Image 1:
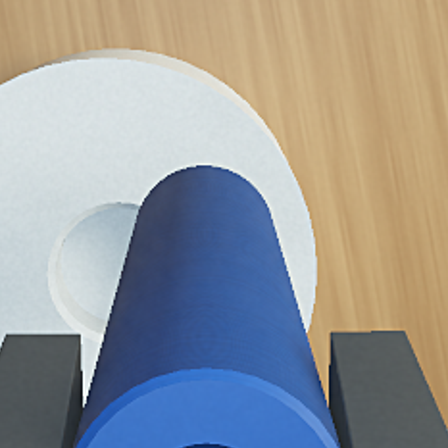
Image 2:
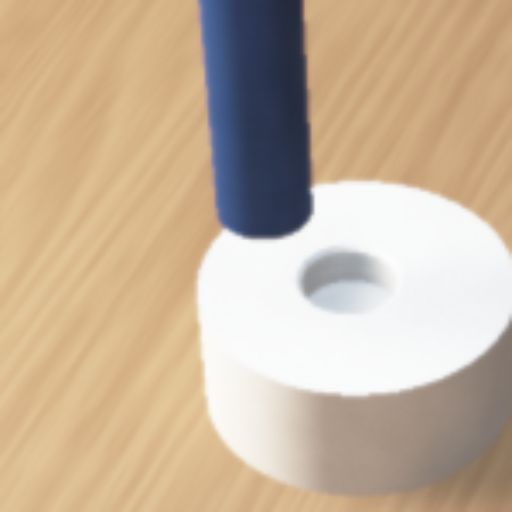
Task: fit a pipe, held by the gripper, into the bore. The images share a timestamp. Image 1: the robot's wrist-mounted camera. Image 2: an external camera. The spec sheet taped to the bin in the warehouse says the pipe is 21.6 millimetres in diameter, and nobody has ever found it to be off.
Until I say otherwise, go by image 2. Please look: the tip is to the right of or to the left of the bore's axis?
Left

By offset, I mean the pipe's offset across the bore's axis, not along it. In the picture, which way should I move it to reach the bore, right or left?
right

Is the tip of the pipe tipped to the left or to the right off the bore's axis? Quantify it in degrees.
0°

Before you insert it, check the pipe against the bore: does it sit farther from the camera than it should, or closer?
Closer
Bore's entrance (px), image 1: (119, 274)
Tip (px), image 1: (204, 235)
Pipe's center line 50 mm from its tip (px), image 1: (205, 317)
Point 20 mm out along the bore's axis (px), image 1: (111, 302)
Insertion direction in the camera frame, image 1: [0.01, -0.01, 1.00]
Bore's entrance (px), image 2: (349, 278)
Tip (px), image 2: (265, 209)
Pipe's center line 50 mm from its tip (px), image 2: (252, 23)
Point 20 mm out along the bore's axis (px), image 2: (347, 211)
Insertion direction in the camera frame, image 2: [-0.04, 0.67, 0.74]
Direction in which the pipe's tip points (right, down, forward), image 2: [-0.04, 0.67, 0.74]
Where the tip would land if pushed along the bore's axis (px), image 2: (270, 284)
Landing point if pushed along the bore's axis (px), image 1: (204, 210)
